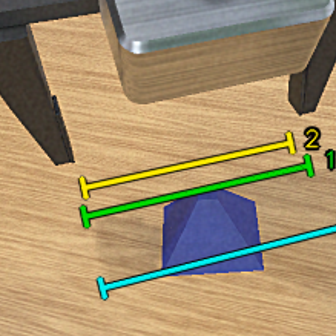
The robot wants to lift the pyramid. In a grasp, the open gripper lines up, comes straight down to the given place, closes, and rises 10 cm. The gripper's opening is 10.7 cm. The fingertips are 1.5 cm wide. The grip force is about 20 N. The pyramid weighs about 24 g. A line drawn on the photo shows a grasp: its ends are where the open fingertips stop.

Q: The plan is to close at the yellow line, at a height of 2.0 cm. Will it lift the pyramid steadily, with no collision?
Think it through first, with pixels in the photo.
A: Open fingertips: [84, 187] and [290, 142]
Way in: clear.
Between the pads: nothing. They close 1.3 cm to the side of it.
Answer: No
